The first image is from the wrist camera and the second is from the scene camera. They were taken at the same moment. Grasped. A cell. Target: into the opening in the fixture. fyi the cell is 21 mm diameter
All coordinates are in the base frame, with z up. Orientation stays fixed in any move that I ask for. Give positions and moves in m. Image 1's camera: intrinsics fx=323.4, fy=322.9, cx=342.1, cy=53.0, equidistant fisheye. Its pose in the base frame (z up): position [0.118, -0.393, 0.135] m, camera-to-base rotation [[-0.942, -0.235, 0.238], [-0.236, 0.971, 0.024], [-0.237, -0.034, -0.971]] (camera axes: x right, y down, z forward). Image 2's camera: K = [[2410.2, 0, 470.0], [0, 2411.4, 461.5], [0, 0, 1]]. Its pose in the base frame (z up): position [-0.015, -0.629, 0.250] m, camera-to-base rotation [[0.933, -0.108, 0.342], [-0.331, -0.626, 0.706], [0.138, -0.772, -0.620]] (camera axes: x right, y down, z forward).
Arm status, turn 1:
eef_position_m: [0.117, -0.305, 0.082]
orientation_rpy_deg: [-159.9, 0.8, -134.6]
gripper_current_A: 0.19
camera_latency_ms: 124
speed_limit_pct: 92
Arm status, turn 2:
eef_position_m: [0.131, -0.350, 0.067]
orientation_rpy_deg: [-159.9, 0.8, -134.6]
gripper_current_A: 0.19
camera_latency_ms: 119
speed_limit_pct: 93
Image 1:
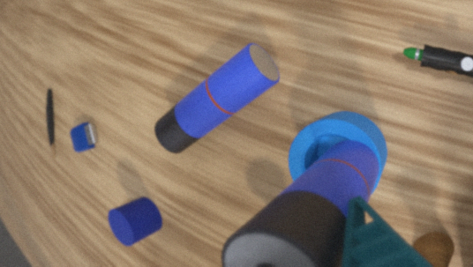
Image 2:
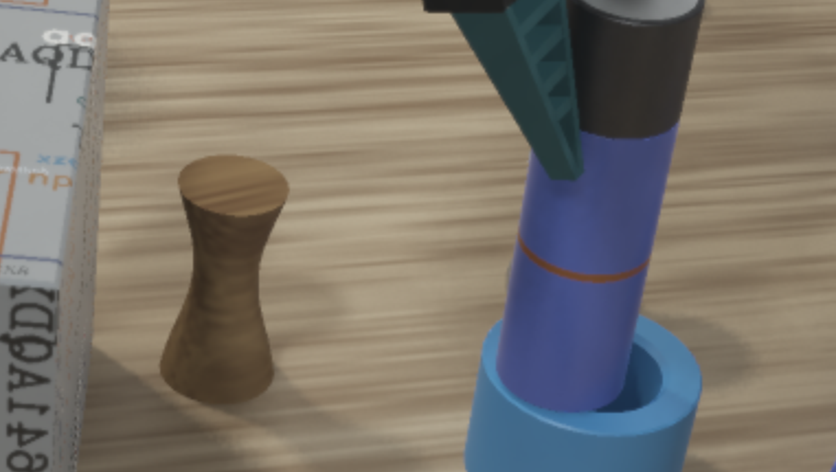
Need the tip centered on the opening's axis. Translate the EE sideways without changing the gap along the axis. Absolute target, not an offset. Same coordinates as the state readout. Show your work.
Now at [0.131, -0.350, 0.067]
Move by [0.007, 0.002, 0.000]
x: 0.131 + 0.007 = 0.138
y: -0.350 + 0.002 = -0.348
z: 0.067 + 0.000 = 0.067
Answer: [0.138, -0.348, 0.067]
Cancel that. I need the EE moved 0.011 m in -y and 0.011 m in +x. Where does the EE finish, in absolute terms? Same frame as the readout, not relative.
[0.142, -0.361, 0.067]
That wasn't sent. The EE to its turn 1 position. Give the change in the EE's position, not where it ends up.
[-0.014, 0.045, 0.015]
